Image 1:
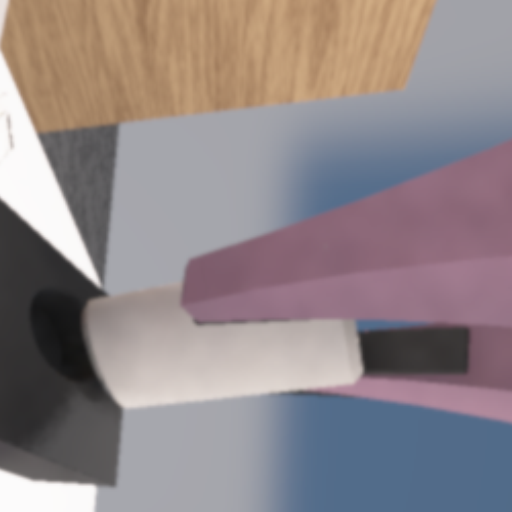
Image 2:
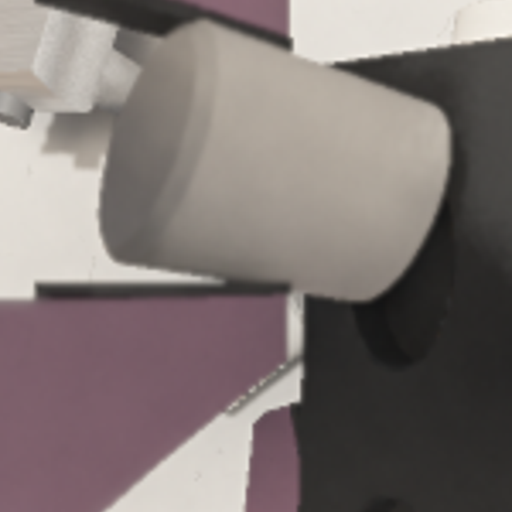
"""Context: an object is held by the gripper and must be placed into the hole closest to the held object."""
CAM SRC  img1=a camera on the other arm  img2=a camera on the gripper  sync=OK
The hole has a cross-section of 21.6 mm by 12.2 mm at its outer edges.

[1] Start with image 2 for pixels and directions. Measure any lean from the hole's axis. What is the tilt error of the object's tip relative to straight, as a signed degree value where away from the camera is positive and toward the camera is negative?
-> -7°
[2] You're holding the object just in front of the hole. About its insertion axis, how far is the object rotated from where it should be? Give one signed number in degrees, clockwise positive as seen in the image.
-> +25°
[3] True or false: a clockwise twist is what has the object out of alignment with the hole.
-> True
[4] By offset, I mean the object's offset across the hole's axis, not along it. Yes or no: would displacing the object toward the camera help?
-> No
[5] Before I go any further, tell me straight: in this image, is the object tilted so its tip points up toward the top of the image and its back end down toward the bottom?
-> No
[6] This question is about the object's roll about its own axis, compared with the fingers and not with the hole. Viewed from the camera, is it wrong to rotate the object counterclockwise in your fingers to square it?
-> No
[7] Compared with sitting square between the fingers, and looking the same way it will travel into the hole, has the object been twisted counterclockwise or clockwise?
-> clockwise
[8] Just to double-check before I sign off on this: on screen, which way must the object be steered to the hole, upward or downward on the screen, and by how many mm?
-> Downward, 5 mm
